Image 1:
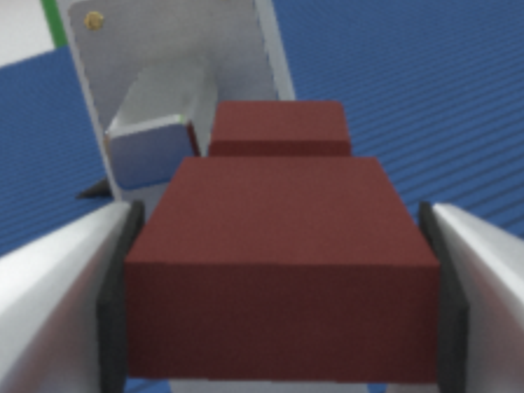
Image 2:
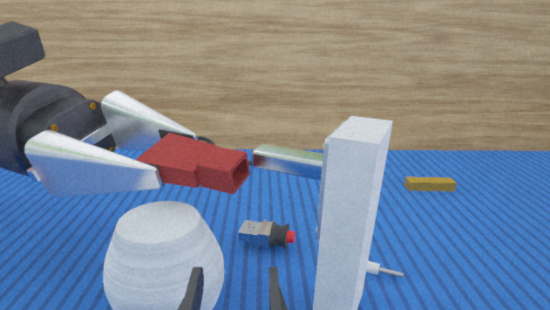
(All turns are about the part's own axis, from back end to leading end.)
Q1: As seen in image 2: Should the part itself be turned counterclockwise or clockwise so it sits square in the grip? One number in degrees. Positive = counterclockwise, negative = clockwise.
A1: 0
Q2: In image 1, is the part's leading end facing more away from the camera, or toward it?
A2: Away
